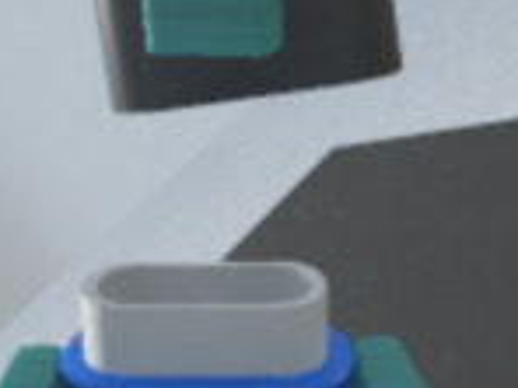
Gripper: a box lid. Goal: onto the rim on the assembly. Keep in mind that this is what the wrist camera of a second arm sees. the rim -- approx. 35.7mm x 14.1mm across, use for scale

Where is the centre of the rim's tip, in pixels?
(202, 283)

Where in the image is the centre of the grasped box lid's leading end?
(255, 88)

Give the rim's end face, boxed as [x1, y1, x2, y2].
[81, 262, 326, 307]

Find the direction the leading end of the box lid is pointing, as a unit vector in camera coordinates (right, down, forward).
[0.16, 0.98, 0.09]

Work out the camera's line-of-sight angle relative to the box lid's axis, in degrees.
82°

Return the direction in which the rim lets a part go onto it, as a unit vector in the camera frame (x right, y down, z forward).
[0.04, 0.98, 0.21]

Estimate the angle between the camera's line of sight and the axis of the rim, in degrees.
64°

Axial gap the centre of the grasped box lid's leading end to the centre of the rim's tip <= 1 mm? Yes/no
no

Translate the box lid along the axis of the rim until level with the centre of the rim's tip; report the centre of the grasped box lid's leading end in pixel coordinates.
(260, 284)

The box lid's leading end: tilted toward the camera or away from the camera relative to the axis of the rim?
toward

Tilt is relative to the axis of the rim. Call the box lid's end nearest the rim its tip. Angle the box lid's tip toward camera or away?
away

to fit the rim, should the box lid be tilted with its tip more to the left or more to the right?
left

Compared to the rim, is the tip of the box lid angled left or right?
Right.

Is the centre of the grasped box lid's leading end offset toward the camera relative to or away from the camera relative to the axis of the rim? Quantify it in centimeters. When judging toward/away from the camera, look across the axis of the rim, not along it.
toward, 0.05 cm

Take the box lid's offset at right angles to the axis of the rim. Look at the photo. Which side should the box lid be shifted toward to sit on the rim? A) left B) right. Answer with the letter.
A

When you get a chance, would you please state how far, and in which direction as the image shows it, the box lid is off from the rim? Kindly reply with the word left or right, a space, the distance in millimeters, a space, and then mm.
right 8.4 mm
